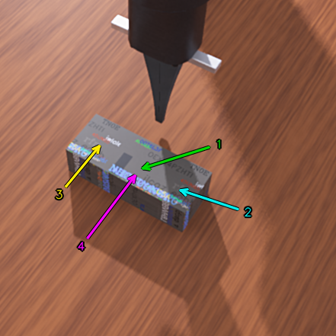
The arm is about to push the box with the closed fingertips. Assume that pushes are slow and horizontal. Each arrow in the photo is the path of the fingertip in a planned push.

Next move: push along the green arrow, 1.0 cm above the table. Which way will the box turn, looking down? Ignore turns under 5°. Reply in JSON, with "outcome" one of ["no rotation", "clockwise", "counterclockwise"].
{"outcome": "no rotation"}

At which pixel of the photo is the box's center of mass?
(137, 171)

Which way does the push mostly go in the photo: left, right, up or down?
left

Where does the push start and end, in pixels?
From (209, 147) to (143, 168)
